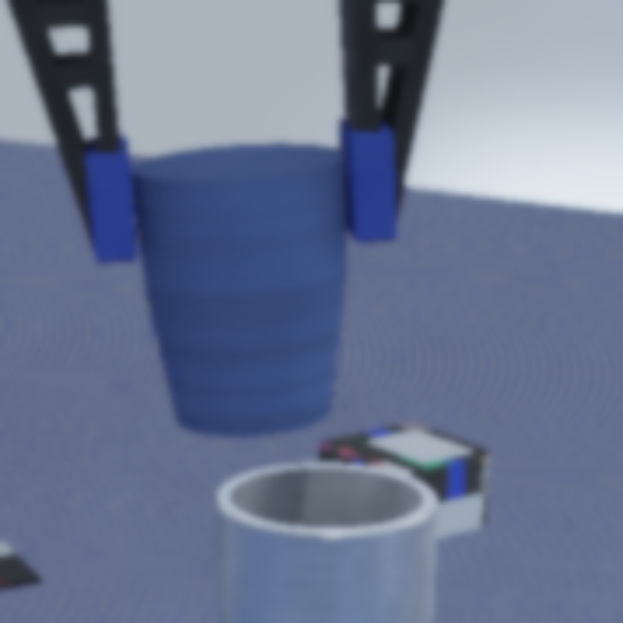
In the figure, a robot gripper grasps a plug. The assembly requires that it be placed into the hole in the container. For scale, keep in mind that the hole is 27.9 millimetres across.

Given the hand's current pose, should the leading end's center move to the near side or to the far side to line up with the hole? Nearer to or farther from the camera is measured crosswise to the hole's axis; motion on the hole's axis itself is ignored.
Far side

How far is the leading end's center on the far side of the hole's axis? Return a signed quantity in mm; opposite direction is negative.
-6.7
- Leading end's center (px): (253, 414)
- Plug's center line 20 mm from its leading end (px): (244, 271)
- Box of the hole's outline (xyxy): [229, 467, 423, 528]
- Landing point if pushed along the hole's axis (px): (253, 511)
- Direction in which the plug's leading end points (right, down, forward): [0.07, 0.93, 0.35]
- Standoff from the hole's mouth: 14.1 mm
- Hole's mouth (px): (326, 496)

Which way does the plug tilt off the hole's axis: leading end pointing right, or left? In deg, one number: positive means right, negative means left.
4

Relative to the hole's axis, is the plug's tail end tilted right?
No

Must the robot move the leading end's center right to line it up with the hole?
Yes

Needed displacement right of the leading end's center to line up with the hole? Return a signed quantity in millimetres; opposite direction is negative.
10.3
